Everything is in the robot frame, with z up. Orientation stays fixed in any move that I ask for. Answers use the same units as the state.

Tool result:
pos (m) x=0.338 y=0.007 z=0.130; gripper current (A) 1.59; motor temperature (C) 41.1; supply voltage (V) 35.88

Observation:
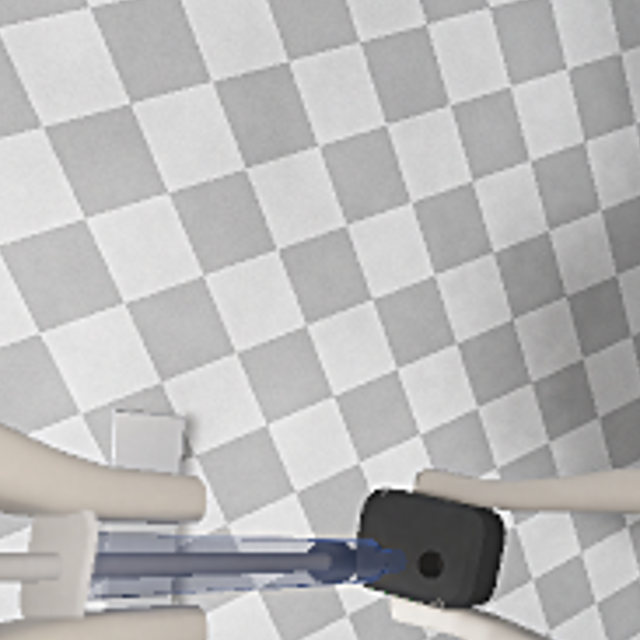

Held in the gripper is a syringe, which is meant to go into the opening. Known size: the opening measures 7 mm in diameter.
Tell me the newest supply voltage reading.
35.88 V
